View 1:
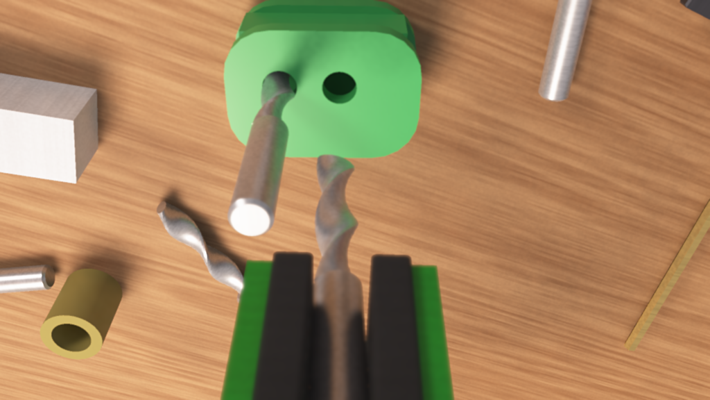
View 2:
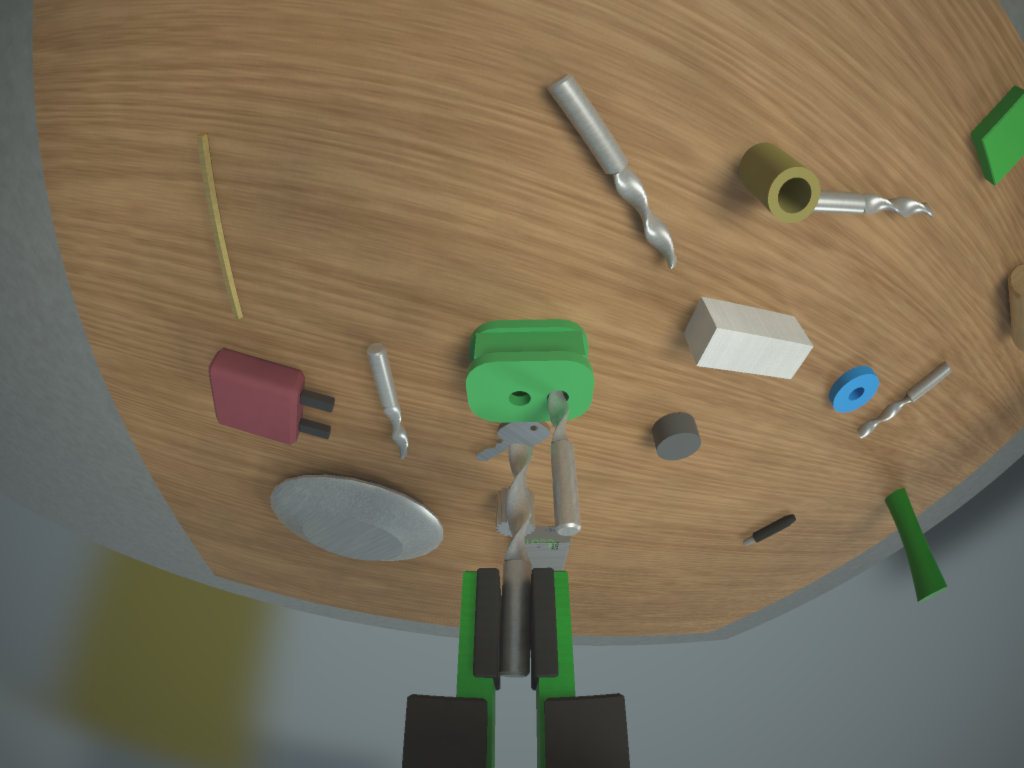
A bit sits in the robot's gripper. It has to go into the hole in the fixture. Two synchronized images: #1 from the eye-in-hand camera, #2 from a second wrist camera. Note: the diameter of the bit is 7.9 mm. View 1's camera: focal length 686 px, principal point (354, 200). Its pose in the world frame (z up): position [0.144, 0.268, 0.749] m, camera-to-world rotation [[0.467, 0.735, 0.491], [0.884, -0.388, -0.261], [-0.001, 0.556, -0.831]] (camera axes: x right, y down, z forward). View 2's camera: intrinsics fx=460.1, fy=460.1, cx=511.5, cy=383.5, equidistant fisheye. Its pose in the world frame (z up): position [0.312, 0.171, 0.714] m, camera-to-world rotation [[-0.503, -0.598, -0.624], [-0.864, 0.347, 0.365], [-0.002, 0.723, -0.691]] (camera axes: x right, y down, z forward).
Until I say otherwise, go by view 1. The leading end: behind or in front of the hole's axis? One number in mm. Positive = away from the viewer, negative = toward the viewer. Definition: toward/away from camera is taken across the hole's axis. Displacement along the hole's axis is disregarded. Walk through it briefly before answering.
View 1: leading end at (335, 163), hole at (339, 88)
View 2: leading end at (520, 447), hole at (519, 398)
Let g be the gap along the axis, d the offset away from view 1's camera, and s the offset to the right in view 1
s ≈ 0.0 mm
In view 1 it looks 15.4 mm out along the axis: 0.42 g + 0.91 d = 15.4
In view 2 it looks 15.8 mm out along the axis: 0.74 g - 0.67 d - 0.02 s = 15.8
Solving: g = 25.9 mm, d = 5.0 mm
Answer: 5.0
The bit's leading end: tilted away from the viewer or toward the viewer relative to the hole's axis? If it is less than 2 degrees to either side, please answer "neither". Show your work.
If it were straight, the bit would be seen about 31° from end-on
It's seen about 30° from end-on
Its back end leans 31 - 30 = 1° toward the viewer, so its leading end points away from the viewer
Answer: neither
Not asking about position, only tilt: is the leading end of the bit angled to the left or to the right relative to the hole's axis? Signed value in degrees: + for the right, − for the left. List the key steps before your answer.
Leading end at (335, 163)
50 mm back along its center line: (338, 333)
If it were straight, that would be at (327, 337)
The difference has a component of 10.9 px to the right
At about 6.81 px/mm, that's 10.9 / 6.81 = 1.6 mm
Its back end leans asin(1.6 / 50) = 2° that way, so its leading end points to the left
Answer: -2
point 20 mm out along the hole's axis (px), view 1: (337, 127)
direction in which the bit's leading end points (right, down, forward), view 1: [-0.03, -0.54, 0.84]
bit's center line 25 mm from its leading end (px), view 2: (519, 516)
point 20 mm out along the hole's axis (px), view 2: (520, 442)
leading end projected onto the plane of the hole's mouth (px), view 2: (520, 389)
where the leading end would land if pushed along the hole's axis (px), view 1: (338, 107)
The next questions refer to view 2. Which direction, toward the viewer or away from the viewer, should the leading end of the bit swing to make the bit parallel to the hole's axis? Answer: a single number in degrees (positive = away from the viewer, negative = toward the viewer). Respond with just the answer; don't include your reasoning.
1
